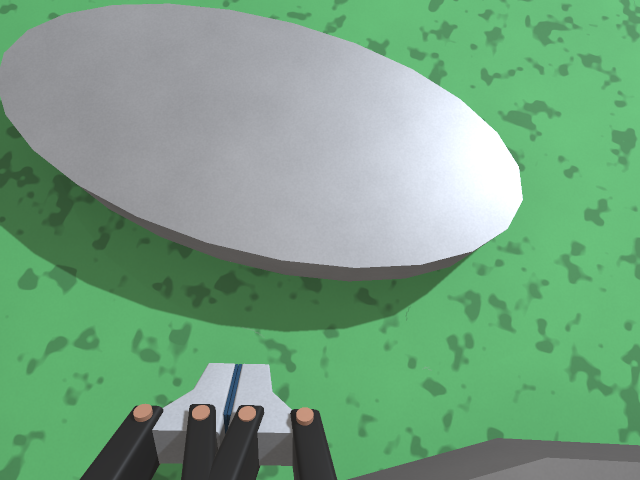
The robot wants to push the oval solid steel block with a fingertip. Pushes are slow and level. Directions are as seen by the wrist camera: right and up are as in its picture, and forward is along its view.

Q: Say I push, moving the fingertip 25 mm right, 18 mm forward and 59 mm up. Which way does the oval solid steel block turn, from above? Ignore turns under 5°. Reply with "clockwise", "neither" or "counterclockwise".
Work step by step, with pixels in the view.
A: The push goes from (239, 379) to (320, 199).
In the view, it goes mostly up.
The center of mass is at (257, 140).
The push's line passes right of the center of mass.
Pushing up, right of the center of mass, turns it counterclockwise.
Answer: counterclockwise
